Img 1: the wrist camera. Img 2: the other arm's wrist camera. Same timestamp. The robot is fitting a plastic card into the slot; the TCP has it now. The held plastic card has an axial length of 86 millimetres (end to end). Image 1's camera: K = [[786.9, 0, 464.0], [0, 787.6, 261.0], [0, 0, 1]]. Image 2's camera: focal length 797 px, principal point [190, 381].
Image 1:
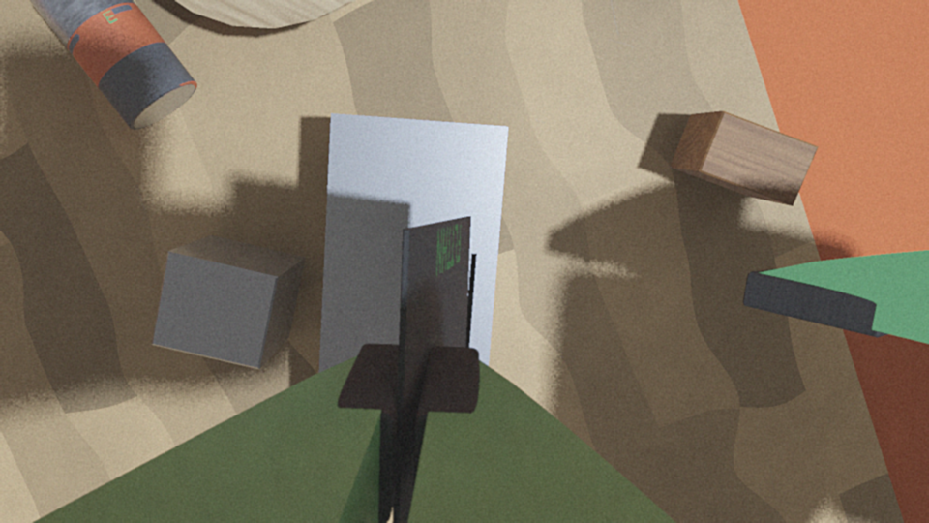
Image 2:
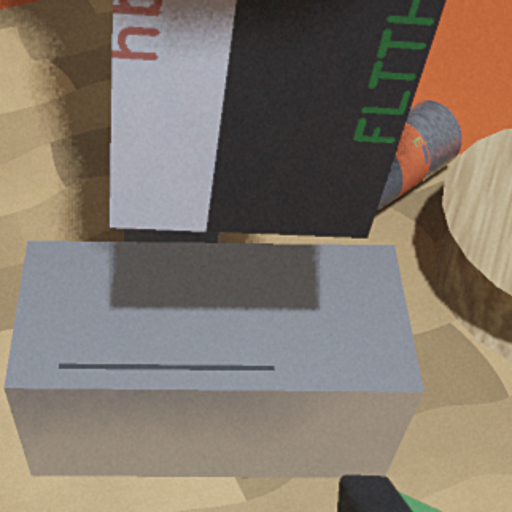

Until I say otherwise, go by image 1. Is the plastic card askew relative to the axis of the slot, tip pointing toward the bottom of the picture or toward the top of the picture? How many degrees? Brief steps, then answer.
Tip at [464, 329]
50 mm back along its center line: [436, 376]
If it were straight, that would be at [461, 398]
The difference has a component of 21.9 px toward the top of the picture
At about 5.51 px/mm, that's 21.9 / 5.51 = 4.0 mm
Its tail end leans asin(4.0 / 50) = 5° that way, so its tip points toward the bottom of the picture
Final answer: down, 5°
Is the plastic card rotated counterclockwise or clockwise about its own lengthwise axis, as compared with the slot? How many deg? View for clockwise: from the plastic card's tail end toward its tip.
counterclockwise, 2°
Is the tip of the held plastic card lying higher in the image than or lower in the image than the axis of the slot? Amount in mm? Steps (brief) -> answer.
Tip at [464, 329], slot at [467, 343]
Gap along the axis ≈ 46.2 mm
Pushed straight in, it lands at [466, 292]
Its miss has a component of 51.7 px toward the top of the picture
Scale that way ≈ 3.29 px/mm
Offset = 51.7 / 3.29 = 15.7 mm
Final answer: higher, 15.7 mm
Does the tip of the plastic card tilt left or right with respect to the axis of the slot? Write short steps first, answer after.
Tip at [464, 329]
50 mm back along its center line: [436, 376]
If it were straight, that would be at [461, 398]
The difference has a component of 25.4 px left
At about 5.72 px/mm, that's 25.4 / 5.72 = 4.4 mm
Its tail end leans asin(4.4 / 50) = 5° that way, so its tip points right
Final answer: right
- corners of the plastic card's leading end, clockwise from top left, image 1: [467, 221], [471, 222], [462, 435], [458, 435]
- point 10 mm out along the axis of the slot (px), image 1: [466, 352]
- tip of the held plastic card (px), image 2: [240, 232]
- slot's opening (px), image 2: [166, 367]
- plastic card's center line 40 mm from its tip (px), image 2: [272, 47]
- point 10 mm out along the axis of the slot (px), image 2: [166, 343]
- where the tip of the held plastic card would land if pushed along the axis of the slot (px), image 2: [228, 363]
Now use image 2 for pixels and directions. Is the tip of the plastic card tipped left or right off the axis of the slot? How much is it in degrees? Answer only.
left, 4°
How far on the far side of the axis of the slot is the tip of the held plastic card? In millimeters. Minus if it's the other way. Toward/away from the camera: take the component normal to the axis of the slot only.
+2.0
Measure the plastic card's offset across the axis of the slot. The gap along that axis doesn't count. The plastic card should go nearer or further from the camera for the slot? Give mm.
Nearer, 2.0 mm.
